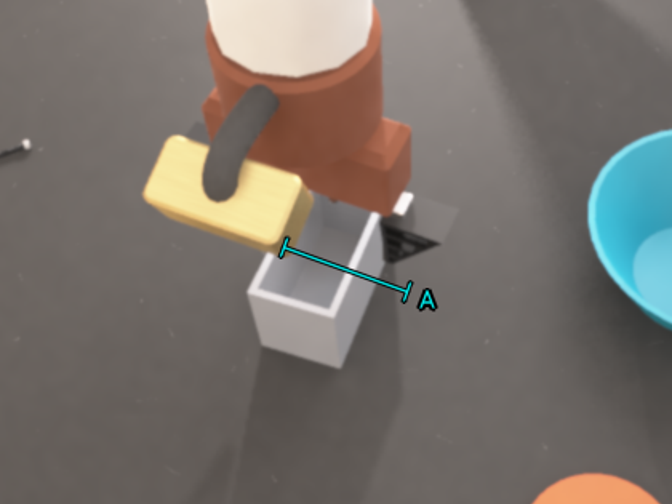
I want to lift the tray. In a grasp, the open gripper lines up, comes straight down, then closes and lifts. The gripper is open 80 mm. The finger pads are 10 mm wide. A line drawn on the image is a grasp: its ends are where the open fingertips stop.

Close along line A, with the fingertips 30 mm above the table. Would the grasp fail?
No.
